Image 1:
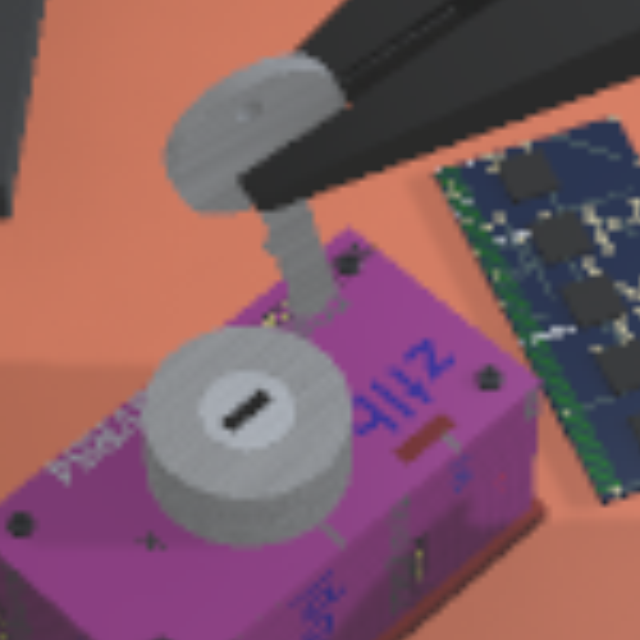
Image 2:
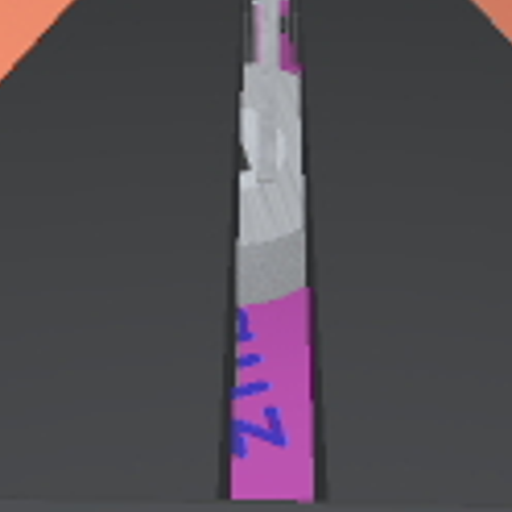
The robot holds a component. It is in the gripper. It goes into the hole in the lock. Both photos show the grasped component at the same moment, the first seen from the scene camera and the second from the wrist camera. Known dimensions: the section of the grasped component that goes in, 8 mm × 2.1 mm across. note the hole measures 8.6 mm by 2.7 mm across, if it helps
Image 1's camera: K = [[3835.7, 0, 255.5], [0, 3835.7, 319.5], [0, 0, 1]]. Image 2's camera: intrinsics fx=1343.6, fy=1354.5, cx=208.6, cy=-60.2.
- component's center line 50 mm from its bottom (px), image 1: (249, 117)
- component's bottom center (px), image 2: (266, 176)
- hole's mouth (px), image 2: (233, 147)
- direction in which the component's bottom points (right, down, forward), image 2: [0.01, 0.85, 0.52]
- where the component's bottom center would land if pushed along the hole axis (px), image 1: (313, 352)
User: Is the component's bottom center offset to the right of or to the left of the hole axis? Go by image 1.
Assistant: right
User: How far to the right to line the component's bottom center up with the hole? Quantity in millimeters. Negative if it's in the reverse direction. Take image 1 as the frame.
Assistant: -10
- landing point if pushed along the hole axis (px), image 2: (266, 233)
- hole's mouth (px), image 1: (246, 410)
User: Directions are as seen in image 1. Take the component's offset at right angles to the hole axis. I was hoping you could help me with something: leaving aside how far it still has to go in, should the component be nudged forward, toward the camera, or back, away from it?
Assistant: forward
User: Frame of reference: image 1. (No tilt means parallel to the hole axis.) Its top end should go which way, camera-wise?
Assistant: Away from the camera.
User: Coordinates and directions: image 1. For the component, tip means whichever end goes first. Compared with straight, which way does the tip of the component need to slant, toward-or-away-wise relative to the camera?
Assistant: Toward the camera
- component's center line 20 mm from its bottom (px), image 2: (267, 38)
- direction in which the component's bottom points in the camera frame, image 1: [0.18, 0.51, 0.84]
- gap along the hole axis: 11 mm
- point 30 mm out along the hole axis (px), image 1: (242, 289)
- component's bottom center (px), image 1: (313, 308)
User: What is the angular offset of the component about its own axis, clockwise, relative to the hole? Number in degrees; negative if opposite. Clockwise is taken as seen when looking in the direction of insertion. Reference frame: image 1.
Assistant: 16
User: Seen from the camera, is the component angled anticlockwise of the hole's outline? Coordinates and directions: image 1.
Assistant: No
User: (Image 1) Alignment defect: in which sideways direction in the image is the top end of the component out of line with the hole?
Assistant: Left
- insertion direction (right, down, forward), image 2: [0.03, 0.75, 0.67]
